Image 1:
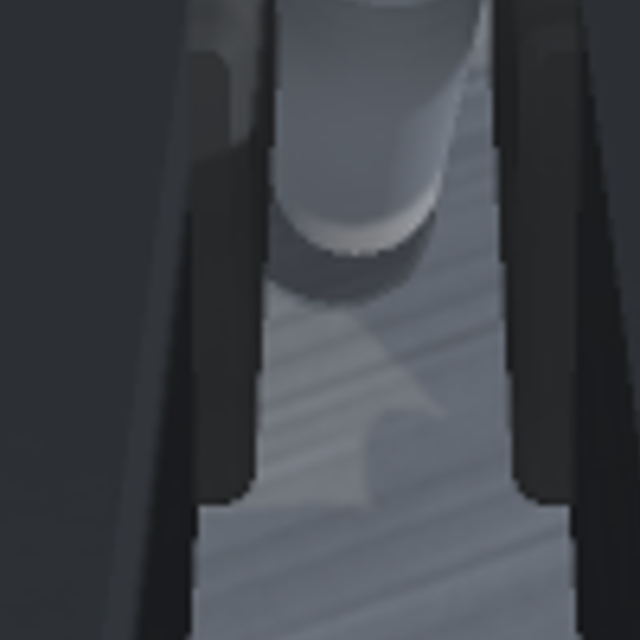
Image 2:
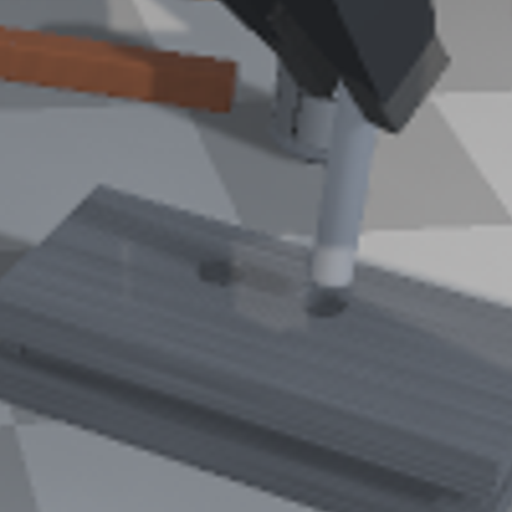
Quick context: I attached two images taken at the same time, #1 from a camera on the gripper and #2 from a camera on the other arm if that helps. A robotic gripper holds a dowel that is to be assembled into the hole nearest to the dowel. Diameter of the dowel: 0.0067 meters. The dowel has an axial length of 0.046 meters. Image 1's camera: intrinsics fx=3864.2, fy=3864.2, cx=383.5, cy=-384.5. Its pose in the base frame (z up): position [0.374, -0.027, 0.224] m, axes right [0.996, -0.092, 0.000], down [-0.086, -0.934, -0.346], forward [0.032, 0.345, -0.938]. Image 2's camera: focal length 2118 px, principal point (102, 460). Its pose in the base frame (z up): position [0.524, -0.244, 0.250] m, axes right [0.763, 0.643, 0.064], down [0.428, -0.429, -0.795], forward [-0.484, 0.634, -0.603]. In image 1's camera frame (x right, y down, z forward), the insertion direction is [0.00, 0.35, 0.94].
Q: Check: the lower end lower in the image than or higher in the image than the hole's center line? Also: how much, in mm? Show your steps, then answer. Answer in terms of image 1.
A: Lower end at (355, 172), hole at (331, 207)
Gap along the axis ≈ 5.1 mm
Pushed straight in, it lands at (356, 198)
Its miss has a component of 8.6 px toward the top of the picture
Scale that way ≈ 24.05 px/mm
Offset = 8.6 / 24.05 = 0.4 mm
=> Higher, 0.4 mm
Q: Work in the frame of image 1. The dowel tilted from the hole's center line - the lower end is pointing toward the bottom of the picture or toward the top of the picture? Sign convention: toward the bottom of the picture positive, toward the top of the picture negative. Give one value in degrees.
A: -2
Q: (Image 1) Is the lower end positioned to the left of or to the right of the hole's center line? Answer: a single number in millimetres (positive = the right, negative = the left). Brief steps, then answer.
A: Lower end at (355, 172), hole at (331, 207)
Gap along the axis ≈ 5.1 mm
Pushed straight in, it lands at (356, 198)
Its miss has a component of 25.0 px to the right
Scale that way ≈ 24.27 px/mm
Offset = 25.0 / 24.27 = 1.0 mm
=> 1.0
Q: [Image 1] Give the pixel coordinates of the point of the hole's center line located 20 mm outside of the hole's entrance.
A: (324, 95)
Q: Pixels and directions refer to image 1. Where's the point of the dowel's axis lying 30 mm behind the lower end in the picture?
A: (375, 10)
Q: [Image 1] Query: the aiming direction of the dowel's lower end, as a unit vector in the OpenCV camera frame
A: [-0.03, 0.31, 0.95]
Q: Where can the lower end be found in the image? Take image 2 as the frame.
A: (331, 277)
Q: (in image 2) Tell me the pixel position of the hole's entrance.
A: (320, 302)
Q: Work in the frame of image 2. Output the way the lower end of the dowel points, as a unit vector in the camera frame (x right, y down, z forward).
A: [-0.06, 0.77, 0.64]
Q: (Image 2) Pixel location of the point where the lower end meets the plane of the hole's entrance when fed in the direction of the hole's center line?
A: (327, 304)
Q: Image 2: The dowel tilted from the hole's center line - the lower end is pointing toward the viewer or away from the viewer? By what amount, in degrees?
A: Away, 3 deg
